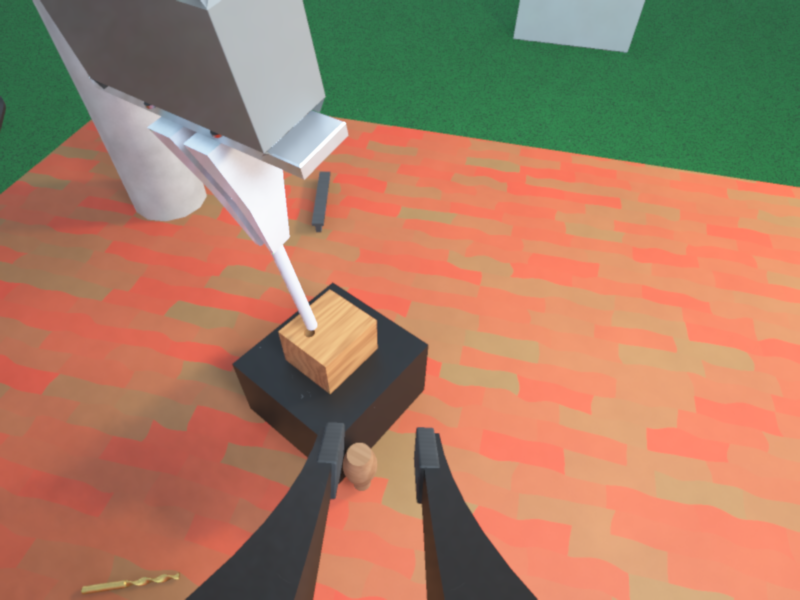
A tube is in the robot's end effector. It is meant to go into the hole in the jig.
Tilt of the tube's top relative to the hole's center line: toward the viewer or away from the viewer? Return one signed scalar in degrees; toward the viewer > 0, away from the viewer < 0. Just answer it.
+5.9

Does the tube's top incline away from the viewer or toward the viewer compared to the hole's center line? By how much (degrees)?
toward, 5.9°

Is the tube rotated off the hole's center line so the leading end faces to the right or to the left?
right

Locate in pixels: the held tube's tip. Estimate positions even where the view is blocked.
x=311, y=325

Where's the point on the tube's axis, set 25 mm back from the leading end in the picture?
x=301, y=303

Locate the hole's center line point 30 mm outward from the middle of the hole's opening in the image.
x=303, y=301

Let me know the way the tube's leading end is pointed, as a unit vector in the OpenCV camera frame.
[0.09, 0.54, 0.84]

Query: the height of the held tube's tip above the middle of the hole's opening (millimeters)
8 mm

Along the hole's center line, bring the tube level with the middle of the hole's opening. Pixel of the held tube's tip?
x=313, y=333

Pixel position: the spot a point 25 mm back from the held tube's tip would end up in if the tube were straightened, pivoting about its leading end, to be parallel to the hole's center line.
x=306, y=298
